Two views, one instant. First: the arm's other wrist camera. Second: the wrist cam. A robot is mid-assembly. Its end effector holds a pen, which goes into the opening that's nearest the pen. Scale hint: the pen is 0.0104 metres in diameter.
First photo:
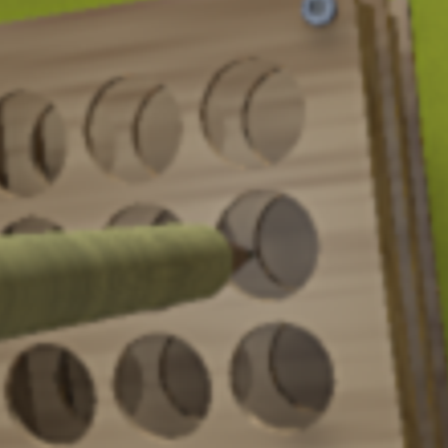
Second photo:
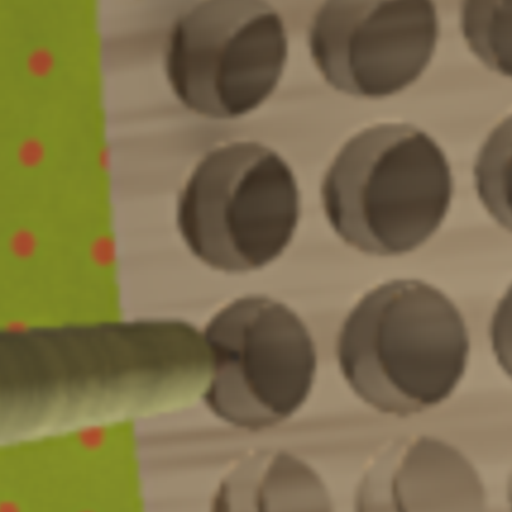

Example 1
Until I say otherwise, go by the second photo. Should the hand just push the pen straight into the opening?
Yes. It's lined up and straight, so guide it straight in.
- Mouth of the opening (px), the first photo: (265, 245)
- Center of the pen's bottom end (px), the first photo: (251, 254)
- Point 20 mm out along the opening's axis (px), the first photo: (218, 252)
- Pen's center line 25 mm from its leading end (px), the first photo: (187, 263)
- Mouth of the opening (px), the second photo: (252, 361)
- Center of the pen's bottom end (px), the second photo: (235, 355)
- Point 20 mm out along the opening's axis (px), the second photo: (196, 369)
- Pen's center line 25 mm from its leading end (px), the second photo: (160, 365)
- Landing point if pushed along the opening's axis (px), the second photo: (252, 353)
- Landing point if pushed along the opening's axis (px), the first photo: (265, 252)
